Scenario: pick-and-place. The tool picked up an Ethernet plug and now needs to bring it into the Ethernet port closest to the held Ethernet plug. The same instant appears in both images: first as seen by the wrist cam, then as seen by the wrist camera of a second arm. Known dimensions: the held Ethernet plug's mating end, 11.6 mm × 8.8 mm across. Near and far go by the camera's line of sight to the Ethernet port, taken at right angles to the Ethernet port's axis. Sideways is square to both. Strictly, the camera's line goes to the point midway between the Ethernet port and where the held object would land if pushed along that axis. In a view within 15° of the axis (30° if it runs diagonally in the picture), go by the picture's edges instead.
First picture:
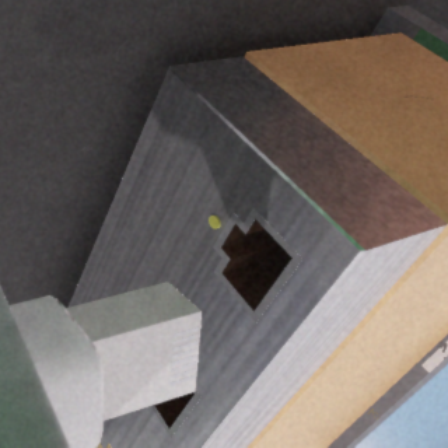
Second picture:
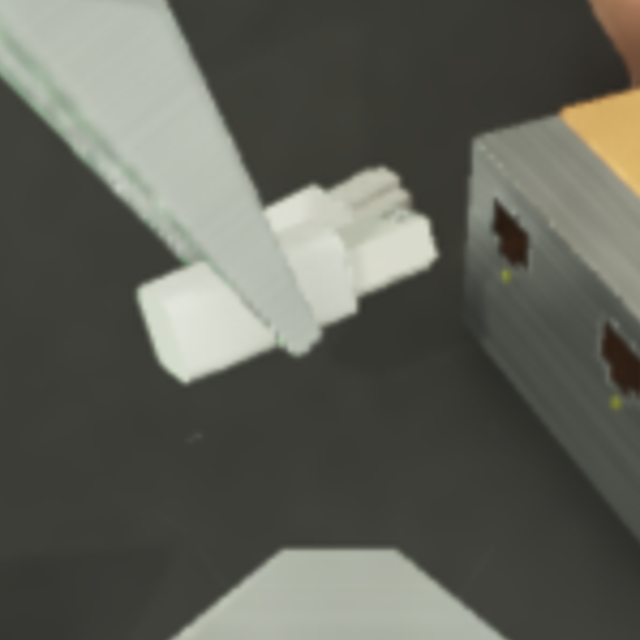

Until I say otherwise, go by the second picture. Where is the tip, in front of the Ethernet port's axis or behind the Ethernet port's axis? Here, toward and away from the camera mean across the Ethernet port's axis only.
In front
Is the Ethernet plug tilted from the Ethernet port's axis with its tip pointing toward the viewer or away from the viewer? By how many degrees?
Away, 1°
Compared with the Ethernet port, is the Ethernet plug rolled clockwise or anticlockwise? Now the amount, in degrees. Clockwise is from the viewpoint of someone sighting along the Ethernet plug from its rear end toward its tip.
Anticlockwise, 22°
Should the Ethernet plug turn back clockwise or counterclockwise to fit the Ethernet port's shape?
clockwise
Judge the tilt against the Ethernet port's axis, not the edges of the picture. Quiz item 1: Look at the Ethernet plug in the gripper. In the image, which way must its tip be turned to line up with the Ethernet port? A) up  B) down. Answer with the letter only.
B
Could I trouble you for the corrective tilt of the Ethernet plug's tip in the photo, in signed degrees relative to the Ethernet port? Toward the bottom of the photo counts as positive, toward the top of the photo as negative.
+6°
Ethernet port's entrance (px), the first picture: (254, 265)
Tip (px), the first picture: (183, 335)
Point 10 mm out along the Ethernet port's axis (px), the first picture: (201, 282)
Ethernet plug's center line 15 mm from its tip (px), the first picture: (75, 366)
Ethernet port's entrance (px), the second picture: (511, 233)
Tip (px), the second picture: (414, 230)
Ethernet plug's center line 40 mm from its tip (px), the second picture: (189, 324)
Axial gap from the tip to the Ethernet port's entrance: 0.0179 m
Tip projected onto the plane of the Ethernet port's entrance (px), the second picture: (513, 203)
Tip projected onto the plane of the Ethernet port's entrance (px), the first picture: (285, 300)
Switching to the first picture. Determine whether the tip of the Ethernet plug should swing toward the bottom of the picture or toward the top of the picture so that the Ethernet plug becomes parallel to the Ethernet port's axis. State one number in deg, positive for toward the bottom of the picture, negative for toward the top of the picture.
-2
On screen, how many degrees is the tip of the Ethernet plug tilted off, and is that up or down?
2°, down
